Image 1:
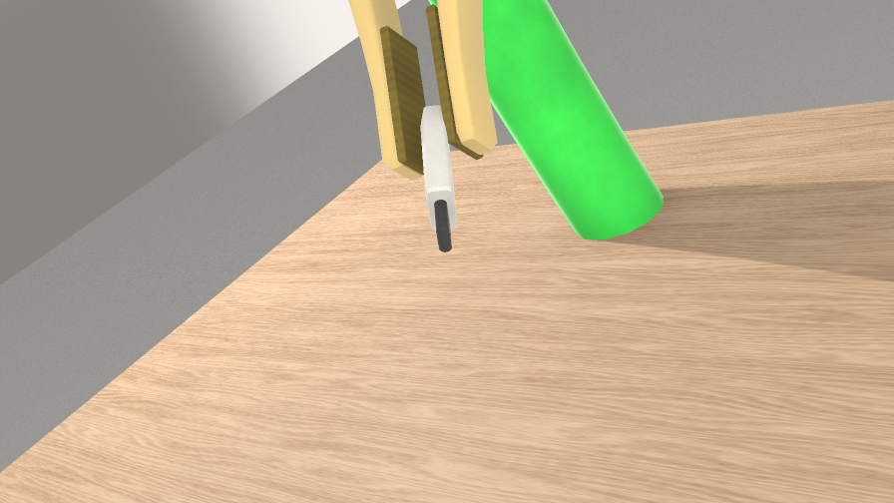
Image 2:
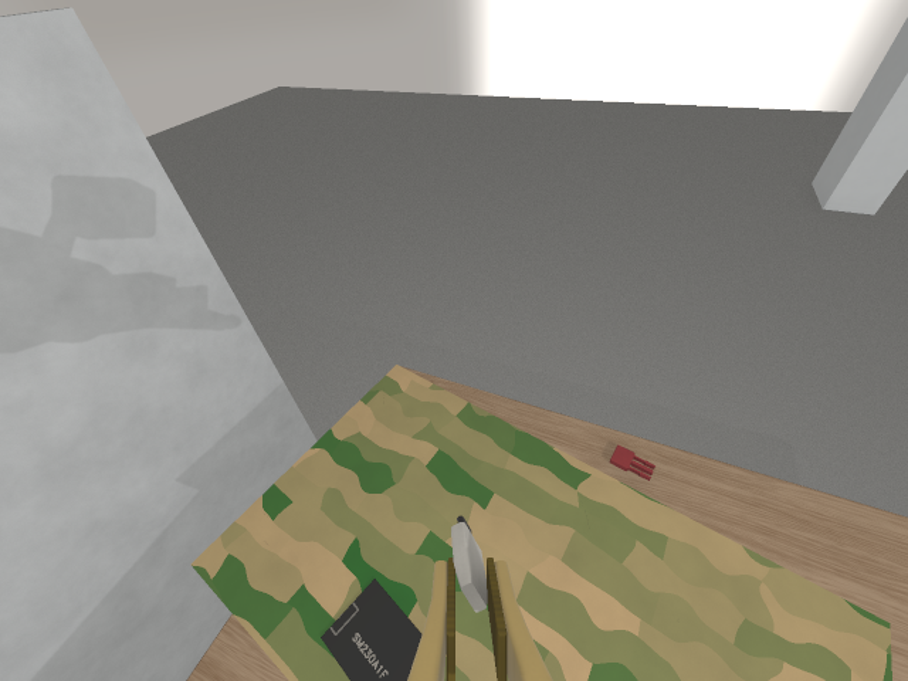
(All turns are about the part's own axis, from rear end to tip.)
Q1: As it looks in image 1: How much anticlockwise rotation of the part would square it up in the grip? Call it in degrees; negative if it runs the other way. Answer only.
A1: 27

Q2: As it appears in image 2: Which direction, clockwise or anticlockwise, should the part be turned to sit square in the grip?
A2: Clockwise

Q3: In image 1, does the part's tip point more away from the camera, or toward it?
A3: Toward

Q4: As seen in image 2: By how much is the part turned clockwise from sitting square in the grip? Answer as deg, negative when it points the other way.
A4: -27
